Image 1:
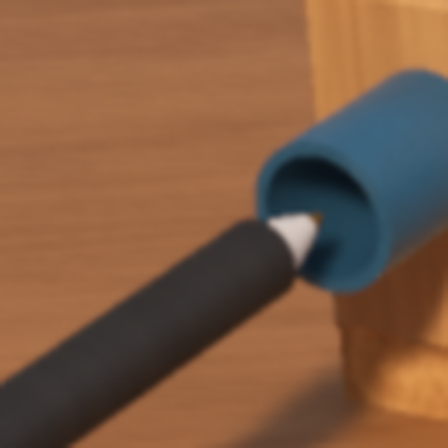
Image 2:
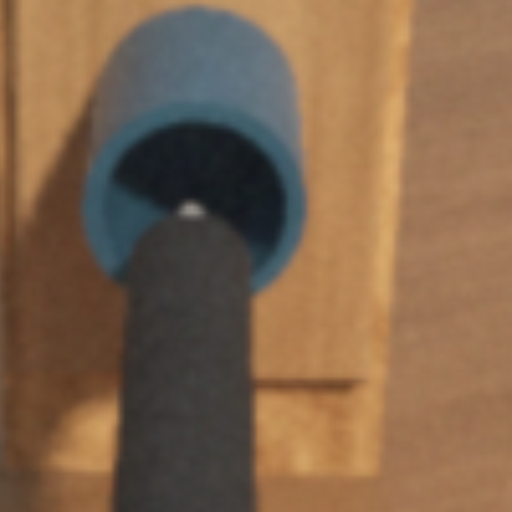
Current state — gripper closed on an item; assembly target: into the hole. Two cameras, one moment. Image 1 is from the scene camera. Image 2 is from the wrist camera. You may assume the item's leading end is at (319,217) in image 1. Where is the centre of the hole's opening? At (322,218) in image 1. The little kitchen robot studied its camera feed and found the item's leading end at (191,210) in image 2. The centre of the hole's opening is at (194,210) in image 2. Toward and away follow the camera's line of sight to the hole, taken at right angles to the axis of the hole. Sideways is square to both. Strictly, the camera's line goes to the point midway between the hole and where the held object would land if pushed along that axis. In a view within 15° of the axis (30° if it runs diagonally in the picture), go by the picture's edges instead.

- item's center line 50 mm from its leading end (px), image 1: (92,376)
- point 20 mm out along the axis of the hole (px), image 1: (235,278)
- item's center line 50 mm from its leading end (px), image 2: (185,465)
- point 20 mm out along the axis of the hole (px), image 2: (192,300)
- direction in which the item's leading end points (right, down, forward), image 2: [0.04, -0.56, 0.83]
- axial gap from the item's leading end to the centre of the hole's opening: 0.2 mm
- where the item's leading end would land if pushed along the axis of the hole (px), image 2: (191,209)
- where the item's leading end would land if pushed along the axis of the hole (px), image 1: (320,217)
